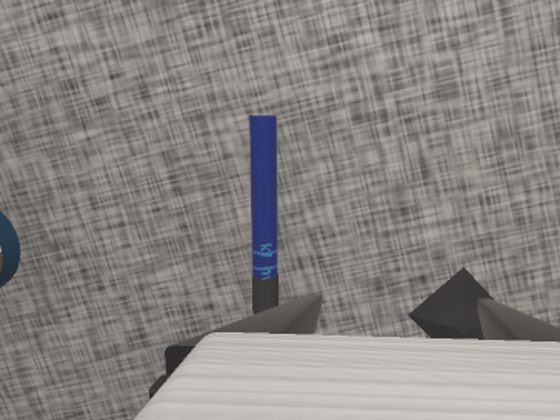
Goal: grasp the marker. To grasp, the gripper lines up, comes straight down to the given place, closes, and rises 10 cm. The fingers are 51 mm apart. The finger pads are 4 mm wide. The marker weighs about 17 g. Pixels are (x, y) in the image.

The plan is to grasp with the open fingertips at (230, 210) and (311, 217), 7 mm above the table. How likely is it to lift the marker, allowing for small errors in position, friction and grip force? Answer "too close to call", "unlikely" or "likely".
likely
